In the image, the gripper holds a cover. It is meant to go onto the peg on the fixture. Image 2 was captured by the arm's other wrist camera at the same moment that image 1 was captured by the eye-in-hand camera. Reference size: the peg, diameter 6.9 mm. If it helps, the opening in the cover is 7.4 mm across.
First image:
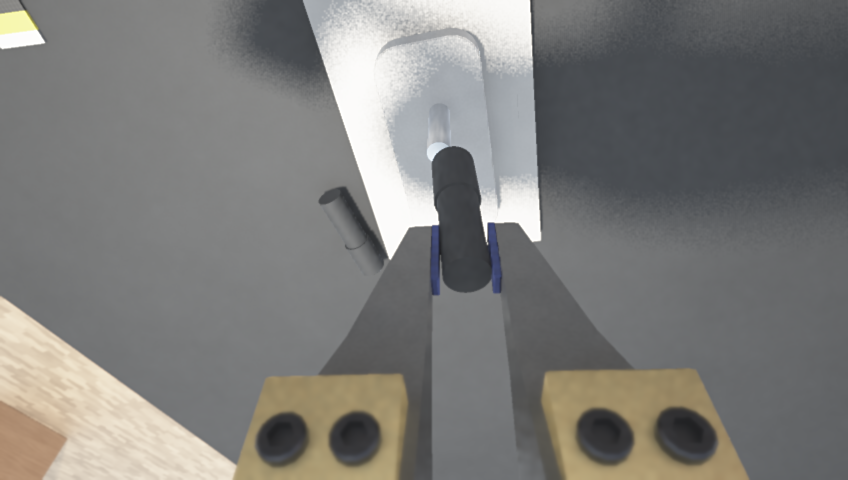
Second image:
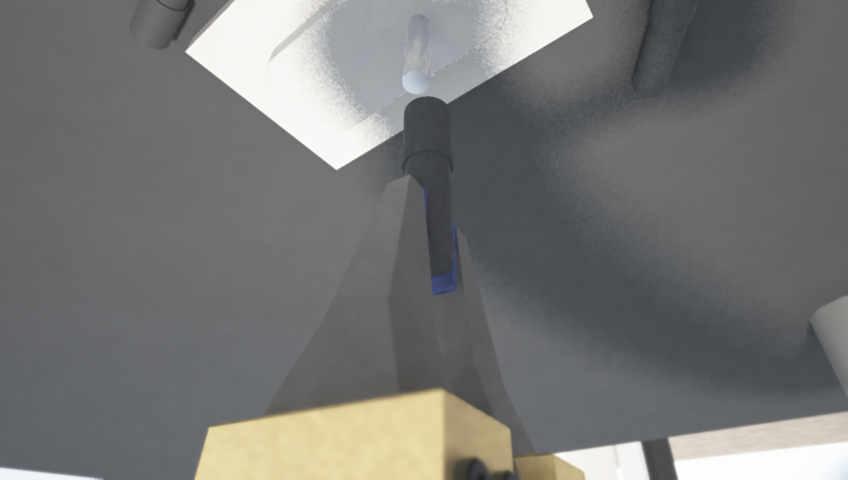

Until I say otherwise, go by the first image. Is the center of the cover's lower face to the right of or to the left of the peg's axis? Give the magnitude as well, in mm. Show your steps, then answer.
Leading end at [452, 164], peg at [438, 152]
Gap along the axis ≈ 8.8 mm
Pushed straight on, it lands at [452, 148]
Its miss has a component of 13.3 px to the right
Scale that way ≈ 3.5 px/mm
Offset = 13.3 / 3.5 = 3.8 mm
So: right, 3.8 mm

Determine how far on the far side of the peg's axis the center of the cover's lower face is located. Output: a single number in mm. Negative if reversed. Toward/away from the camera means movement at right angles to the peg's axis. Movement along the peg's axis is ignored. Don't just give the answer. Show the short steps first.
The first image: leading end at [452, 164], peg at [438, 152]
The second image: leading end at [427, 114], peg at [415, 82]
Let g be the gap along the axis, d the offset away from the first image's camera, and s the offset to the right in the first image
s ≈ 3.8 mm
In the first image it looks 3.1 mm out along the axis: 0.5 g + 0.87 d - 0.02 s = 3.1
In the second image it looks 3.2 mm across the axis (right is positive): -0.85 d + 0.53 s = 3.2
Solving: g = 8.8 mm, d = -1.4 mm
So: -1.4

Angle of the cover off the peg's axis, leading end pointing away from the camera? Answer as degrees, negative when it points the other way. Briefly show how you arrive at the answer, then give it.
Leading end at [452, 164]
30 mm back along its center line: [462, 235]
If it were straight, that would be at [455, 235]
The difference has a component of 0.1 px nearer to the camera
At about 3.47 px/mm, that's 0.1 / 3.47 = 0.0 mm
Its back end leans asin(0.0 / 30) = 0° that way
So: 0

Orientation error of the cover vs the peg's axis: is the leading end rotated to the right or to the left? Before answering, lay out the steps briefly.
Leading end at [452, 164]
30 mm back along its center line: [462, 235]
If it were straight, that would be at [455, 235]
The difference has a component of 7.1 px to the right
At about 4.54 px/mm, that's 7.1 / 4.54 = 1.6 mm
Its back end leans asin(1.6 / 30) = 3° that way, so its leading end points to the left
So: left

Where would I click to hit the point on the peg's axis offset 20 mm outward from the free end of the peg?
[438, 192]

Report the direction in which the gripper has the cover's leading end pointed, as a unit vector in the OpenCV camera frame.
[-0.02, -0.65, 0.76]

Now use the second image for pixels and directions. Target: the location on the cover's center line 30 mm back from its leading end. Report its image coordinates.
[428, 213]

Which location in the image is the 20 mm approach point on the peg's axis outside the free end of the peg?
[412, 137]

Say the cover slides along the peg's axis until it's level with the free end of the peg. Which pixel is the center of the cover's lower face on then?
[427, 91]

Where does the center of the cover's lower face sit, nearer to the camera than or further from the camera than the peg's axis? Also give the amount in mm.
further, 2.5 mm

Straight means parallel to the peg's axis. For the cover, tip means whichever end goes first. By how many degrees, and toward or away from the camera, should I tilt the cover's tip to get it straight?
3 degrees, away from the camera.

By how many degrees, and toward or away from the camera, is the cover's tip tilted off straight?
3 degrees, toward the camera.
